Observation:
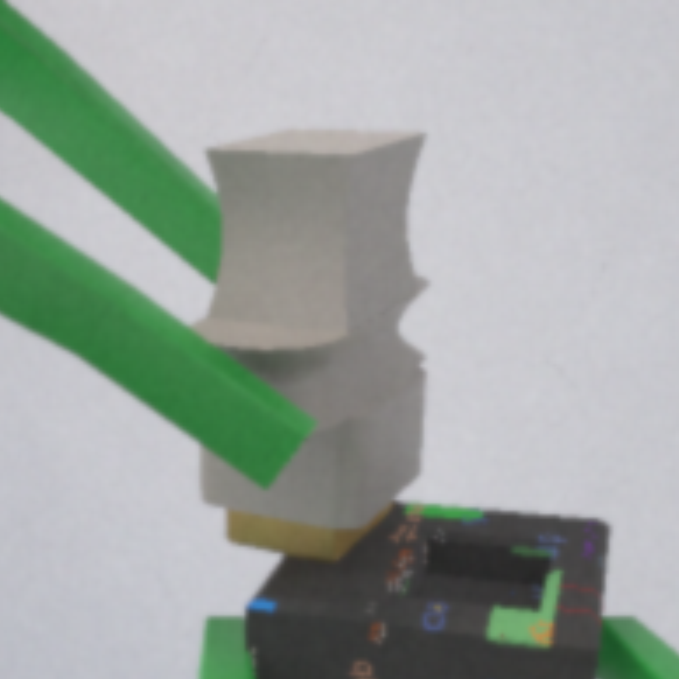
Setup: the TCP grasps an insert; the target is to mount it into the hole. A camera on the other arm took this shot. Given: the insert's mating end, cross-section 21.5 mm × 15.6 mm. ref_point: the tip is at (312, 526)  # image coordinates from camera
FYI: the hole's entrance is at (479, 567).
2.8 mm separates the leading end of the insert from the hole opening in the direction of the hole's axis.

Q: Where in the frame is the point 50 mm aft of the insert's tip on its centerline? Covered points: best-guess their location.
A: (319, 152)
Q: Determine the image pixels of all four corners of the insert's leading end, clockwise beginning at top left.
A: (230, 543), (294, 494), (389, 510), (332, 564)
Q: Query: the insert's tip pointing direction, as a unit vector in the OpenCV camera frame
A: [0.03, 0.93, 0.38]
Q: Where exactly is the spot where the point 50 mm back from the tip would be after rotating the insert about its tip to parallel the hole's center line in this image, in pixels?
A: (317, 150)
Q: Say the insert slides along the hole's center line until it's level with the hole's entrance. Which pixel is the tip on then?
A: (311, 545)
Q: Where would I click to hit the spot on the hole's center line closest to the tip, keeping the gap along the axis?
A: (480, 548)
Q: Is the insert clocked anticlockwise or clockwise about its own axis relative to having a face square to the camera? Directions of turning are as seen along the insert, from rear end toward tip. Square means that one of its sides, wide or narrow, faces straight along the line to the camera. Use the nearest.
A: Clockwise
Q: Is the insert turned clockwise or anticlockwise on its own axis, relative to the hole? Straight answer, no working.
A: Clockwise
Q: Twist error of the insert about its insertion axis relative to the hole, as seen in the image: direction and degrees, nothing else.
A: clockwise 10°
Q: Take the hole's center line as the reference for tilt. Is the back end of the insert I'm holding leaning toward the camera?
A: Yes.
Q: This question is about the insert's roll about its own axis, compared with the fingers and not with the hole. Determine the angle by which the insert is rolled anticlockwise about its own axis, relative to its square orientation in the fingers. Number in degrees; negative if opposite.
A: -10
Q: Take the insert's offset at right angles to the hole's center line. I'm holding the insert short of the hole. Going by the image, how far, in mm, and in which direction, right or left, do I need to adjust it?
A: 22.4 mm, right
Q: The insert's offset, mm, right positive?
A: -22.4 mm
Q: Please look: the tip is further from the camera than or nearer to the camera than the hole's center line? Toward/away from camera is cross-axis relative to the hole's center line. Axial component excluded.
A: Further
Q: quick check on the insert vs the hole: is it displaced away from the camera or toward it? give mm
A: away from the camera, 5.6 mm
